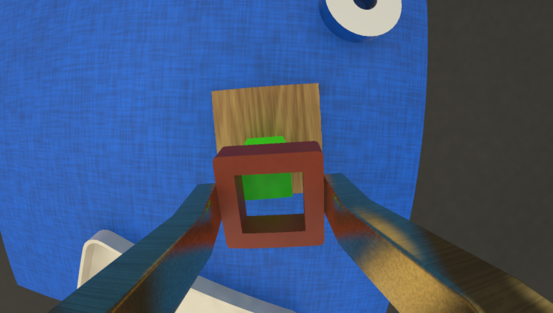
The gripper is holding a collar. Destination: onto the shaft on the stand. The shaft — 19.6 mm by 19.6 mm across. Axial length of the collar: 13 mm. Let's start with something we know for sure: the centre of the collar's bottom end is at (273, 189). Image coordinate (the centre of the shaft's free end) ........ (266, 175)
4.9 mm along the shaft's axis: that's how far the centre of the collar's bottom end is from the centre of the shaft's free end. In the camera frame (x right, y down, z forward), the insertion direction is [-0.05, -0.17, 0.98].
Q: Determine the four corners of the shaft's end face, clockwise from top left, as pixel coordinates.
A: (239, 153), (289, 149), (292, 196), (244, 200)

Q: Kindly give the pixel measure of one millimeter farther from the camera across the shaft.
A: 2.4

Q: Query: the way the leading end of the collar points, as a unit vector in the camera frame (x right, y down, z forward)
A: [0.03, -0.29, 0.96]

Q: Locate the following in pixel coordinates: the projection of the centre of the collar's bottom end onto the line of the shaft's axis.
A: (266, 178)

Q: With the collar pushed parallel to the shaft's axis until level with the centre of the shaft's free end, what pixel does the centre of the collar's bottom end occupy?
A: (272, 185)

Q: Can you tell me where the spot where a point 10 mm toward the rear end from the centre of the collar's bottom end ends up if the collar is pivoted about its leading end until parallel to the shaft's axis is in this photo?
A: (273, 197)

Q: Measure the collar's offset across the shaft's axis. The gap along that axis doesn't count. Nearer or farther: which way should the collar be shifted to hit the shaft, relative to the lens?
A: Nearer

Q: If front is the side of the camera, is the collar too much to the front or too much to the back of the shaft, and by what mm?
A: Too much to the back, 4 mm.

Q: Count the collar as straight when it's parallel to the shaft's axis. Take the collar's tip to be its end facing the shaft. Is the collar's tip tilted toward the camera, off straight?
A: Yes.

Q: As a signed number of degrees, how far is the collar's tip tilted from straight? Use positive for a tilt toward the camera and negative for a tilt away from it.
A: +7.0°

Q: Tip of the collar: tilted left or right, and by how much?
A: Right by 4.7°

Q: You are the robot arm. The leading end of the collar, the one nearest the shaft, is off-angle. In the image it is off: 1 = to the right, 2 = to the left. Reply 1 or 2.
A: 1
